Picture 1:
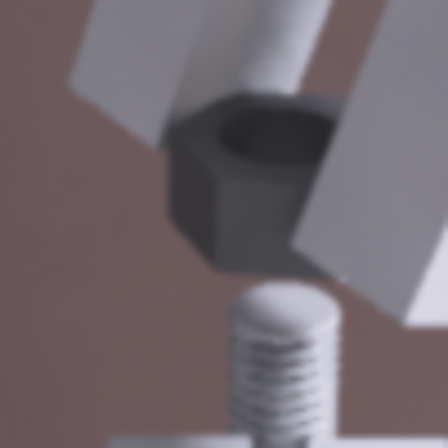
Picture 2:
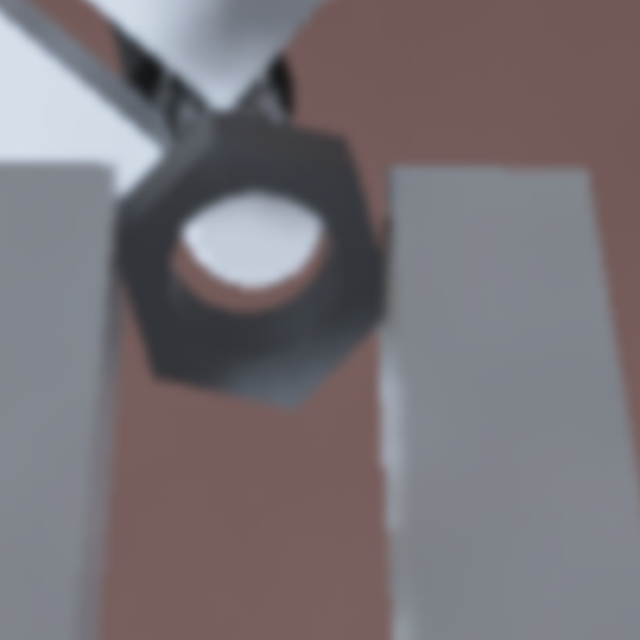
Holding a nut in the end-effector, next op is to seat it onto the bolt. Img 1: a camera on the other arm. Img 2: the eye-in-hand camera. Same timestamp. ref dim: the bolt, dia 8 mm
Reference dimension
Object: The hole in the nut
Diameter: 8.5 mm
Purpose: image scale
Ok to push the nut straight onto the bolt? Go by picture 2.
Not yet. Swing the nut's tail end 3° right, pivoting on its leading end. Shift the nut 0.7 mm right and 1.8 mm to the far side. Then slide it straight on.
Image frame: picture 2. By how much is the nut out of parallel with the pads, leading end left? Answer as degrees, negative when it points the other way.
3
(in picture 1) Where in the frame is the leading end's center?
[279, 229]
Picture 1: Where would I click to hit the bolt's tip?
[283, 308]
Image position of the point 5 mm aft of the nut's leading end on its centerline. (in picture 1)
[282, 161]
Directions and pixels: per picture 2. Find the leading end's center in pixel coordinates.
[248, 234]
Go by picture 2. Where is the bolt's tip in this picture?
[256, 220]
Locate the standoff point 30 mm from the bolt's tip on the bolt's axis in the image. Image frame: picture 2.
[331, 432]
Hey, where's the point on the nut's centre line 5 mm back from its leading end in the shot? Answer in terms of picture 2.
[253, 265]
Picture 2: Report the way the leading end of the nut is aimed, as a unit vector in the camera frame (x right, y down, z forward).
[-0.06, -0.30, 0.95]
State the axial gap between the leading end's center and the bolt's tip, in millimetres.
7.1 mm
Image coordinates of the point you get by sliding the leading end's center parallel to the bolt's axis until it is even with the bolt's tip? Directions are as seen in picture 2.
[234, 194]
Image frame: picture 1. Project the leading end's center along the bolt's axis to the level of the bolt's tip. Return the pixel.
[278, 322]
